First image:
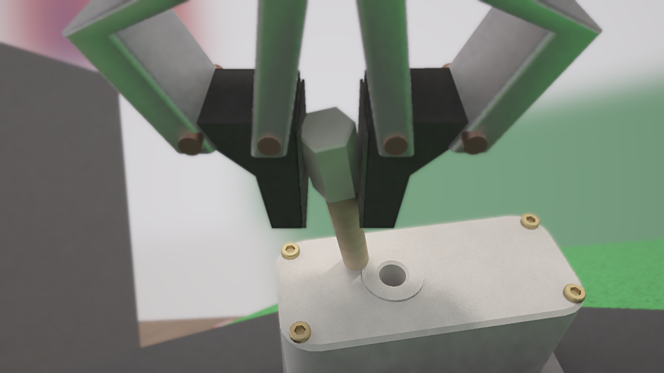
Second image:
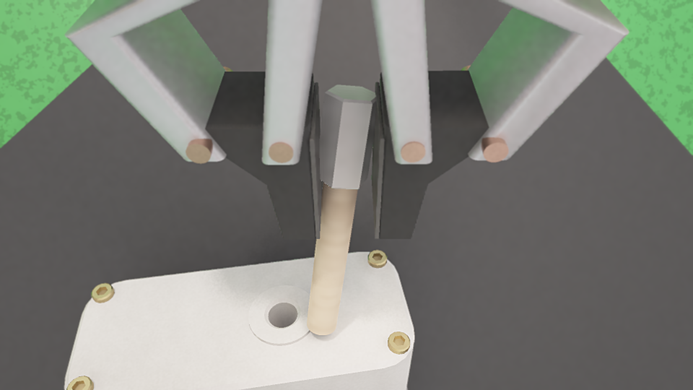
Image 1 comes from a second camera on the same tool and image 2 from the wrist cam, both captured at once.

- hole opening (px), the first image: (392,273)
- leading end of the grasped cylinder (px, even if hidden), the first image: (356,258)
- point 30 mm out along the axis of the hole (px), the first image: (402,205)
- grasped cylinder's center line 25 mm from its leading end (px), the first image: (347,222)
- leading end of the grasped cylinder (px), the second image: (321,325)
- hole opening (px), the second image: (282,313)
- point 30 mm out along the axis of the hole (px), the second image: (271,242)
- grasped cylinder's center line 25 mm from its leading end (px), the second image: (331,250)
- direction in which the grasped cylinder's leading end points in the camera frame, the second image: [-0.13, 0.87, 0.47]
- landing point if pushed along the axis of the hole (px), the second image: (321,327)
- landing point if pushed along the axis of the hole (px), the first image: (355,261)
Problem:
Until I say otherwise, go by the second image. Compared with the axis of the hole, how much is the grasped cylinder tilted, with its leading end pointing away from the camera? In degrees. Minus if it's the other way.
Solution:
-13
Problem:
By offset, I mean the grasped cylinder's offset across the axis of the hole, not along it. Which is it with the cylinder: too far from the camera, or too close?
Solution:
Too close to the camera, 6.6 mm.
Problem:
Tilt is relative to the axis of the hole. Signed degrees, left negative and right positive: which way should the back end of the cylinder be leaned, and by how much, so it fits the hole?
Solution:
-10°
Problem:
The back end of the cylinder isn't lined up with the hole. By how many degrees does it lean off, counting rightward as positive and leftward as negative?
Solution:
+10°
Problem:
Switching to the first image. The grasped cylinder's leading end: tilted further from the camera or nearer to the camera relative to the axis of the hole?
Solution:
further
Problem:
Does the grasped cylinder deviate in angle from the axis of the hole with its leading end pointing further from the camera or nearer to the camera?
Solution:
further
